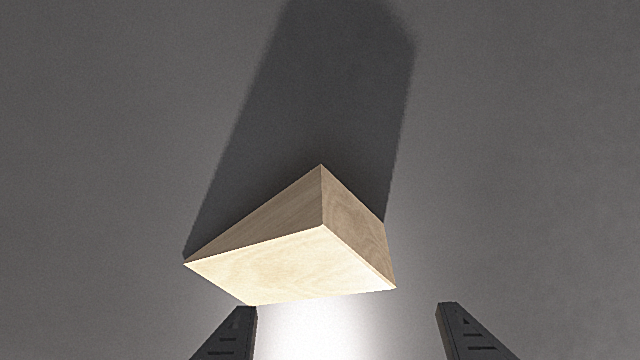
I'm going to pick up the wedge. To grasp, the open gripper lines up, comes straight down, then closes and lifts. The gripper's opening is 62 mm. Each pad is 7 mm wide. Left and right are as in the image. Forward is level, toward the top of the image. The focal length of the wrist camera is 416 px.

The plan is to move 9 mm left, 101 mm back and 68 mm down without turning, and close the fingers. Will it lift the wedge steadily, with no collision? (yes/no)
no
